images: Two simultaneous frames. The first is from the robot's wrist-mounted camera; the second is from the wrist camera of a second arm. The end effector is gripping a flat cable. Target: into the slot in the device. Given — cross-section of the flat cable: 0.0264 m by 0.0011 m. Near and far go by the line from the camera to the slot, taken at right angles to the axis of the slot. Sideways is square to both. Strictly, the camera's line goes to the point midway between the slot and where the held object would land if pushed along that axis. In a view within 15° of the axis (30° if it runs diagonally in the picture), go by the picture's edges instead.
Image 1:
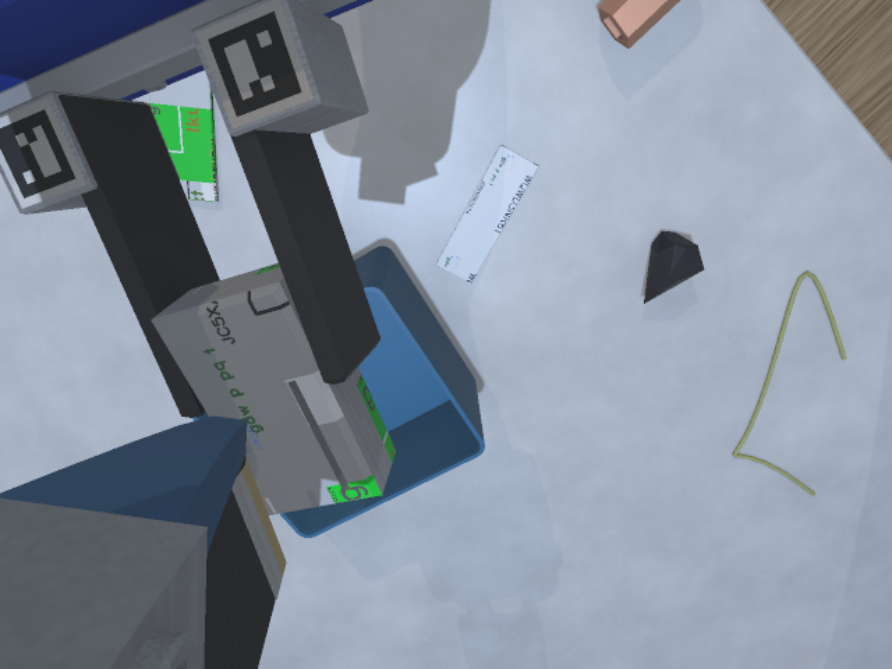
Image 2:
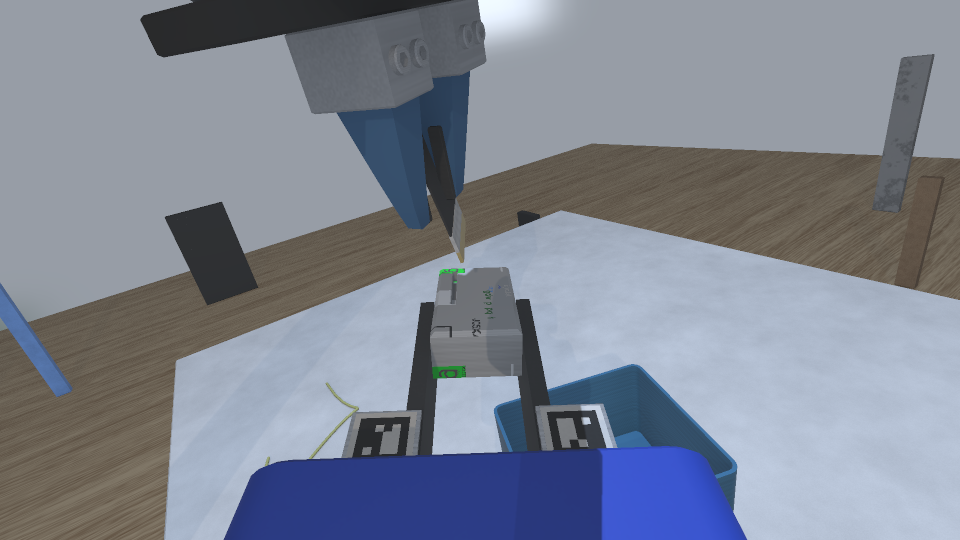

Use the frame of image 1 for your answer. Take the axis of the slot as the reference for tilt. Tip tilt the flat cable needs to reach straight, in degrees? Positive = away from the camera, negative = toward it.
-21°
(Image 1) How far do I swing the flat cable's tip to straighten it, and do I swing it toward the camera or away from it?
21°, toward the camera
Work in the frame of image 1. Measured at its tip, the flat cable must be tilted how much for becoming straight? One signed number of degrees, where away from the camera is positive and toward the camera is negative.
-21°
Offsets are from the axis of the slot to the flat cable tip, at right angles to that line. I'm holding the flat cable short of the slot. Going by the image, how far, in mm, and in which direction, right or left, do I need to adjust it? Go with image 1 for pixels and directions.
4.9 mm, right
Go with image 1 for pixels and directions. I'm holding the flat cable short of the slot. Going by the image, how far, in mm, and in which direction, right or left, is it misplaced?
4.9 mm, left
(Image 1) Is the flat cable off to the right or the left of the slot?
It's off to the left.
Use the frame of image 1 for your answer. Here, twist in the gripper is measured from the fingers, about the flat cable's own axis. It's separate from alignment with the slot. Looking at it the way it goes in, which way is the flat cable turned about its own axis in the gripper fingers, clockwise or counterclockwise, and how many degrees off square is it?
23° counterclockwise
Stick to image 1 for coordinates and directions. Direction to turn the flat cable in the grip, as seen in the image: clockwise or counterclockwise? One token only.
clockwise
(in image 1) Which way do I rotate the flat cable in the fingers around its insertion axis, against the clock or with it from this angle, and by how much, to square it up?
With the clock, 23°
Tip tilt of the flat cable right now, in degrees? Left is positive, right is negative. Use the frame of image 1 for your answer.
+4°
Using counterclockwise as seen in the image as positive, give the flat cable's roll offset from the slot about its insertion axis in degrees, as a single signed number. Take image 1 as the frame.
-3
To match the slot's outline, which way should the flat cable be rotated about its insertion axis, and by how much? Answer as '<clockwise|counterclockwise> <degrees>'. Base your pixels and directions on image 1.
counterclockwise 3
